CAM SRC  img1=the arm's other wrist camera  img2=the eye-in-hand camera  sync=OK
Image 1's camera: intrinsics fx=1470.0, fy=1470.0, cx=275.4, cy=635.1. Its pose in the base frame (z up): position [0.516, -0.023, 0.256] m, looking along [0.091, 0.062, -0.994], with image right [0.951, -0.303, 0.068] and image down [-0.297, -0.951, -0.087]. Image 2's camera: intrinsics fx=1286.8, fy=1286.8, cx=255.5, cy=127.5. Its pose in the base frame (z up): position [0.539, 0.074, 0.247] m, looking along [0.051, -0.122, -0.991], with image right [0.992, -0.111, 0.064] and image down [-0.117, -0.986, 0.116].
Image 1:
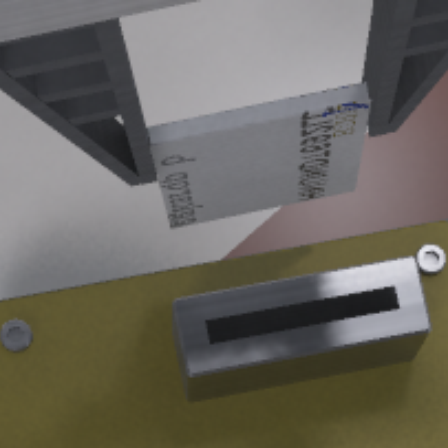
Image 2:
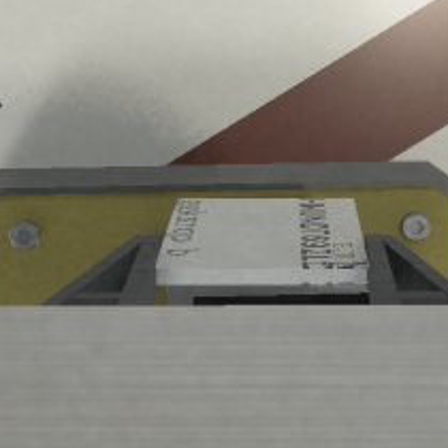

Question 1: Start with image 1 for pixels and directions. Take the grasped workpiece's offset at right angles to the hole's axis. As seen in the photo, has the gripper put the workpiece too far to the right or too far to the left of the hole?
It has put it too far to the left.
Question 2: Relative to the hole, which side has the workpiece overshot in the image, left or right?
Left
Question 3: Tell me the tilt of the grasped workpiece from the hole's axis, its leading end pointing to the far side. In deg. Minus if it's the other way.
6
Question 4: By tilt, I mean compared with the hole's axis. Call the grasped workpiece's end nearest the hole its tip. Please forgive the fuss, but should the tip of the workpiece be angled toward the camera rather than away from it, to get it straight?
Yes
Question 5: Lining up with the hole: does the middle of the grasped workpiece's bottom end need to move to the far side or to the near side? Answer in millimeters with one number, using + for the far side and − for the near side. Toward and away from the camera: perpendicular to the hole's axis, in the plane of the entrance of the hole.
-12.4
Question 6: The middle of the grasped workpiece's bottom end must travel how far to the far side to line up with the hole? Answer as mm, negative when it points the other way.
-12.4
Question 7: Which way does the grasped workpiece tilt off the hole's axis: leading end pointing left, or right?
Right
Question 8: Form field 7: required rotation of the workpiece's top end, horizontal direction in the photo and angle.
Right, 3°
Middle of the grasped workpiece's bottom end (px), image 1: (261, 202)
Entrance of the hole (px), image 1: (303, 314)
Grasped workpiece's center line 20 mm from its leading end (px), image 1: (259, 150)
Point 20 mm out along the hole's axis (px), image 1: (318, 262)
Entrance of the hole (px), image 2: (283, 305)
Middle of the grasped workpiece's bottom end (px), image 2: (265, 205)
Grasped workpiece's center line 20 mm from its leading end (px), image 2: (263, 246)
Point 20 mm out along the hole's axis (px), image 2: (297, 346)
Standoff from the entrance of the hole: 2.3 mm
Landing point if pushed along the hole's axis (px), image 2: (264, 202)
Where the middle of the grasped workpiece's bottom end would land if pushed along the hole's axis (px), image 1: (260, 209)
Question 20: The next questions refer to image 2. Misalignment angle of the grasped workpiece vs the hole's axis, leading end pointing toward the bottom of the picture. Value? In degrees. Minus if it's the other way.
-4
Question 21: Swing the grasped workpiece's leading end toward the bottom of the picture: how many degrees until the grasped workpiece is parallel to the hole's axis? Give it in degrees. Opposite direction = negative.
4
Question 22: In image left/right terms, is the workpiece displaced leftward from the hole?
Yes
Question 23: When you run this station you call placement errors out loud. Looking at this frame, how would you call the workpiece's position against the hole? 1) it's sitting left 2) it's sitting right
1
